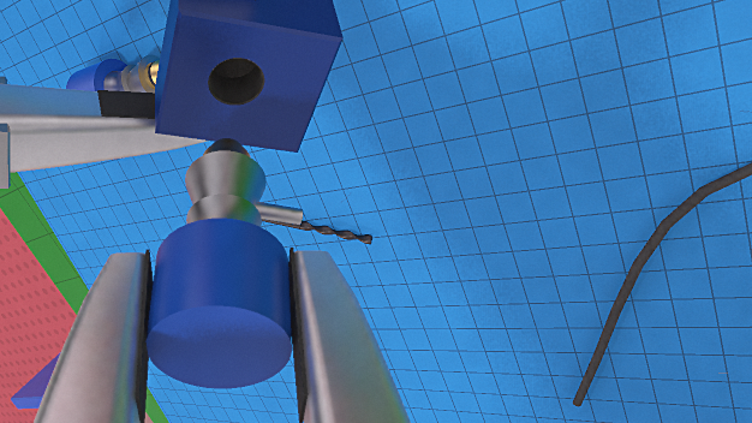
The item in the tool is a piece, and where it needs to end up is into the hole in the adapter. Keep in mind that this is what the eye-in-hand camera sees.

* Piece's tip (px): [226, 151]
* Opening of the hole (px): [236, 82]
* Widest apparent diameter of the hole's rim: 54 px
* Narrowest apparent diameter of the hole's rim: 45 px
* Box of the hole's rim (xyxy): [209, 59, 263, 104]
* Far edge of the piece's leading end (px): [228, 163]
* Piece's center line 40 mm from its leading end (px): [220, 304]
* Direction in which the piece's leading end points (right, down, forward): [0.02, -0.77, 0.64]
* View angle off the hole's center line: 37 deg
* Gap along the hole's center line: 14.5 mm
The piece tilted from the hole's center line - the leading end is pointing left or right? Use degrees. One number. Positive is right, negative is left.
5
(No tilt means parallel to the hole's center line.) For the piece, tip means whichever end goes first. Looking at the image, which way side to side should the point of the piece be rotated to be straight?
Left
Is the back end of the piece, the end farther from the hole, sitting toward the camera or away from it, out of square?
Toward the camera
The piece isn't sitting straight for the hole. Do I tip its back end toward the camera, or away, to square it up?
Away
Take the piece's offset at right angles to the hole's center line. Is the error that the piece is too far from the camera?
Yes
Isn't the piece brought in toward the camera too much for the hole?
No
